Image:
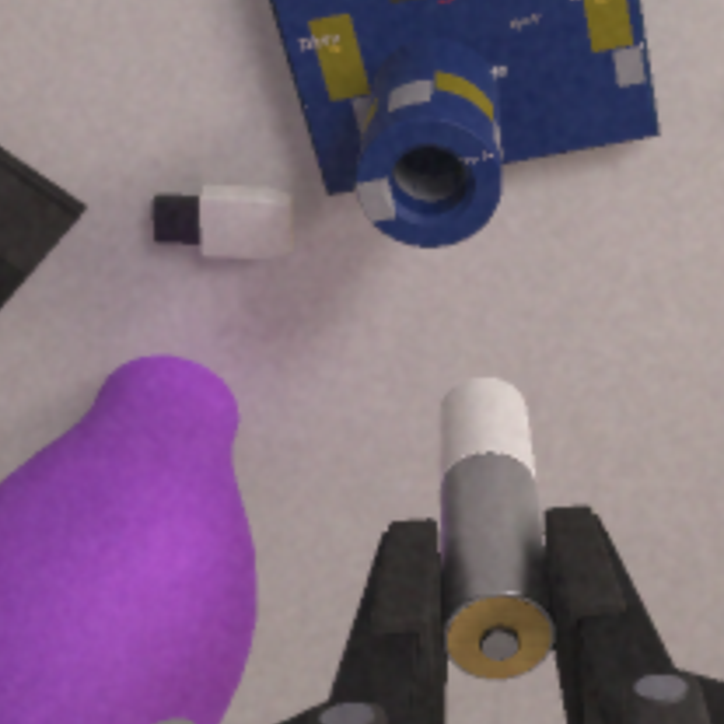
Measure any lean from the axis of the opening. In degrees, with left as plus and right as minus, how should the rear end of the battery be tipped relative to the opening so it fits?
+2°
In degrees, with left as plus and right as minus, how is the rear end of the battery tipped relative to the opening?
-2°
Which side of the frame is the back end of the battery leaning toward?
Right
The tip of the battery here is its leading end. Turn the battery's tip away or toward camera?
toward
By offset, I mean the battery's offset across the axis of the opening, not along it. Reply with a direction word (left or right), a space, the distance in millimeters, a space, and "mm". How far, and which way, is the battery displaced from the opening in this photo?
right 11.0 mm
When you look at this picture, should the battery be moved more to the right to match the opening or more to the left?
left
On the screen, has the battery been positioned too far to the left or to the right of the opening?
It has been positioned too far to the right.
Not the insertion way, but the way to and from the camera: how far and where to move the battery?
10.4 mm closer to the camera
